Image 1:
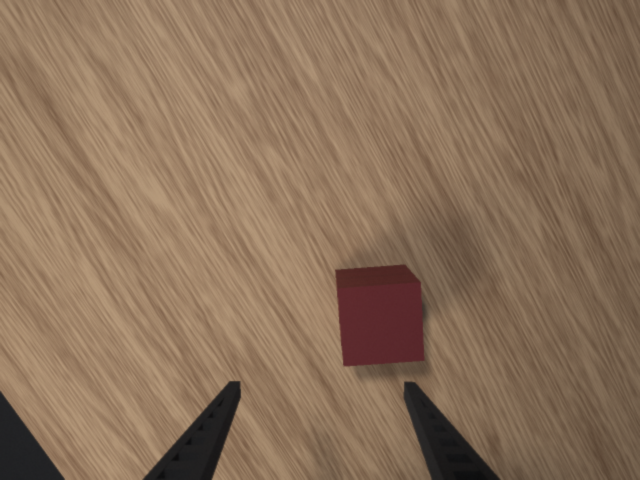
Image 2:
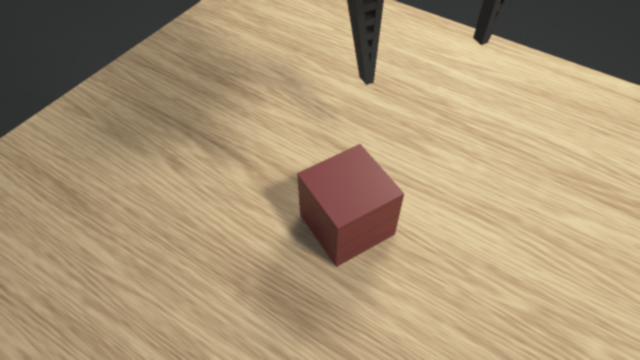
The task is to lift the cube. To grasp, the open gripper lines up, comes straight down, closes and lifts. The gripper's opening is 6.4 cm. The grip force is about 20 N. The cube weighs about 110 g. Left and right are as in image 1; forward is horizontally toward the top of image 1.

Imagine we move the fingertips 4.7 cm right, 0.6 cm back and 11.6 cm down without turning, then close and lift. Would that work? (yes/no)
no

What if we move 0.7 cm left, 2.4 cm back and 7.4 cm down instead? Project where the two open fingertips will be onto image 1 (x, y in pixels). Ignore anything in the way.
(254, 362) and (366, 362)

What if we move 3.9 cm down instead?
(256, 348) and (389, 349)
